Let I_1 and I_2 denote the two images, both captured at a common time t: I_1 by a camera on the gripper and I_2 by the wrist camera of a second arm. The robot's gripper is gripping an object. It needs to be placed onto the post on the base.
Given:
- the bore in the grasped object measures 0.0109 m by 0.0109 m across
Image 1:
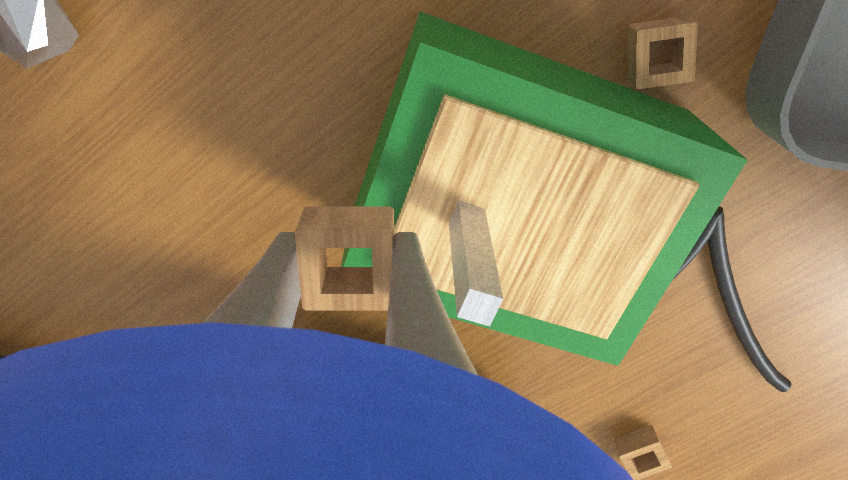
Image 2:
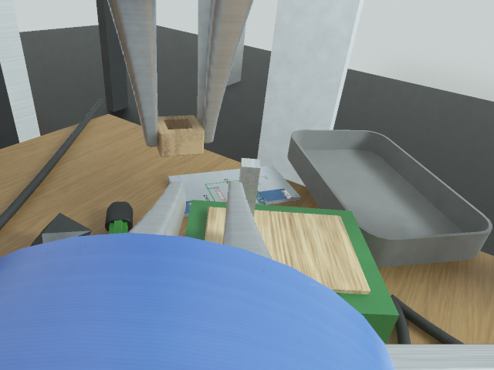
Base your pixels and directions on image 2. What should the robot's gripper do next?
Twist the object 19° clockwise, as seen from its rear end. Move the object 33 mm right and 8 mm toward the camera. Then guide it straight on.
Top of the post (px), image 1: (480, 307)
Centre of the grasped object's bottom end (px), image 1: (350, 245)
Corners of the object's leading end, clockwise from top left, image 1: (302, 205), (393, 206), (395, 282), (310, 282)
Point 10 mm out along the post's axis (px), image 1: (483, 333)
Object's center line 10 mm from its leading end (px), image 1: (346, 269)
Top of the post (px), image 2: (250, 162)
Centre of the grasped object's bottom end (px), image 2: (178, 146)
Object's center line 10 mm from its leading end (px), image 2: (178, 125)
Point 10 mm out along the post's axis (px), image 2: (253, 142)
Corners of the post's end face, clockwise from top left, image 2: (241, 157), (259, 159), (260, 168), (241, 166)
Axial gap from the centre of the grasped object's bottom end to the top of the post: 2 mm
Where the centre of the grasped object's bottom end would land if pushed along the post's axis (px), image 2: (178, 149)
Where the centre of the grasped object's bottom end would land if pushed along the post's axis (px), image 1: (351, 241)
